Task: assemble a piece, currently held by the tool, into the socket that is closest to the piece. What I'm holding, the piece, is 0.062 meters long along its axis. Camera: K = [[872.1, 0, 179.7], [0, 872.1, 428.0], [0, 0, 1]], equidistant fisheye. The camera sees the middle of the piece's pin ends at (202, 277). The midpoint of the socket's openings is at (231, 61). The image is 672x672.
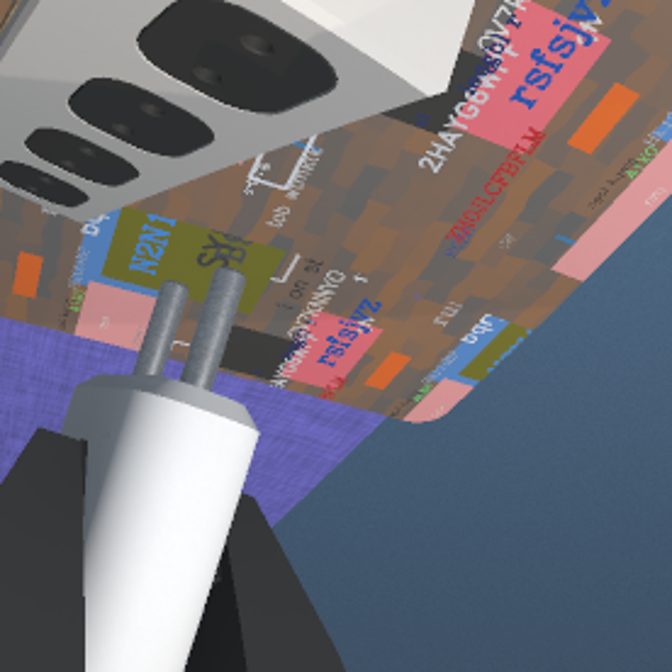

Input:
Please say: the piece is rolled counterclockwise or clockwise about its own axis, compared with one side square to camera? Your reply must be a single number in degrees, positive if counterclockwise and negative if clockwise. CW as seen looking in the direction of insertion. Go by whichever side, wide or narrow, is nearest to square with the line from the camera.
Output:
-21

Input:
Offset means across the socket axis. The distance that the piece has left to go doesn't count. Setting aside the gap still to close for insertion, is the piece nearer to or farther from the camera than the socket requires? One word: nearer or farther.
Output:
nearer

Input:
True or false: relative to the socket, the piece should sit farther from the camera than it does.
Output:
True

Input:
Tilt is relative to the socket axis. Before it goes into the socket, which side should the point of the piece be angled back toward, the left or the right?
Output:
It should be angled back toward the right.

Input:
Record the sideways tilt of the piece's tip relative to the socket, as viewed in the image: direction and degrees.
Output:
Left, 3°
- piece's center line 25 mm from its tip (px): (148, 445)
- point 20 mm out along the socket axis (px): (186, 168)
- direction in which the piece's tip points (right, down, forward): [0.30, -0.95, 0.06]
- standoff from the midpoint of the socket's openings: 36.9 mm
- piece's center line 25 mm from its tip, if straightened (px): (137, 441)
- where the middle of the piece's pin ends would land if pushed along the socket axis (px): (288, 61)
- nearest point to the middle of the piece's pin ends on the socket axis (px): (145, 266)
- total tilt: 4 degrees
